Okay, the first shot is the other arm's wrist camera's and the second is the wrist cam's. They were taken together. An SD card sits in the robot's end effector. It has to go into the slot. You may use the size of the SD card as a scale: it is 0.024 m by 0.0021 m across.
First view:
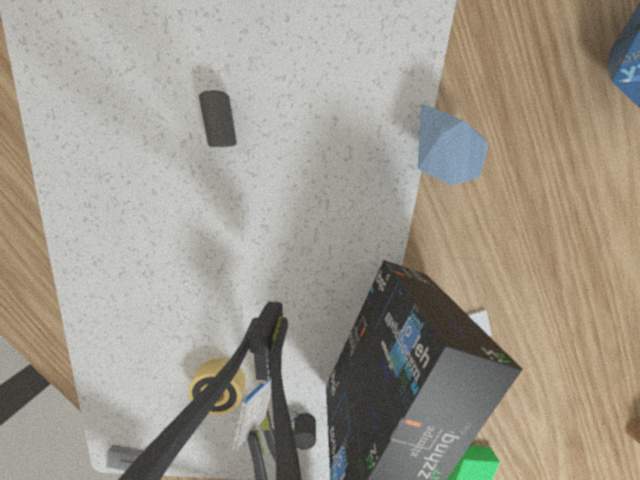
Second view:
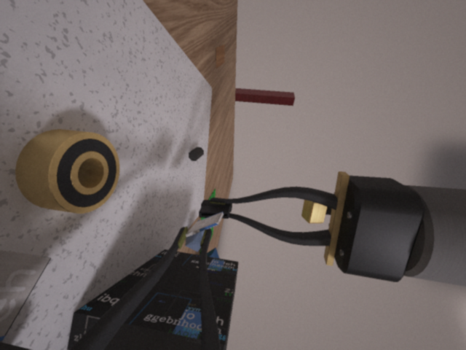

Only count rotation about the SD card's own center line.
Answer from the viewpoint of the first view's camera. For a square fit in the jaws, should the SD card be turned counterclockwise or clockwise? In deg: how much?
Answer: Counterclockwise, 23°
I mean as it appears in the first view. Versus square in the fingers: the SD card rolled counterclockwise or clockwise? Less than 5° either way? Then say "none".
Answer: Clockwise
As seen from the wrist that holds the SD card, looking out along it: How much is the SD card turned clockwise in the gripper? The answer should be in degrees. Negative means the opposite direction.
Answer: -23
